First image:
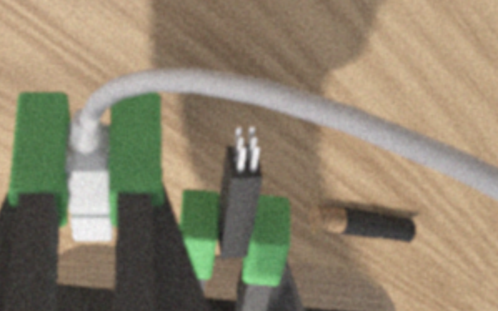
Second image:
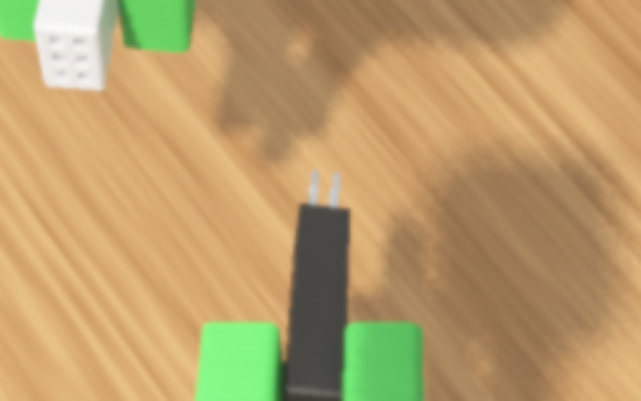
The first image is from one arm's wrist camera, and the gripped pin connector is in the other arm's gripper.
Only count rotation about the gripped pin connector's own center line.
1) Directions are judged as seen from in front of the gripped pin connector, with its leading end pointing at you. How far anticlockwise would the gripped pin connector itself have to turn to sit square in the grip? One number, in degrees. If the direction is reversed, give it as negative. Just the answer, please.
-9
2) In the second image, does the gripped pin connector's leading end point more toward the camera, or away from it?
Away
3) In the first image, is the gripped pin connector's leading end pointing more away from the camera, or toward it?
Toward
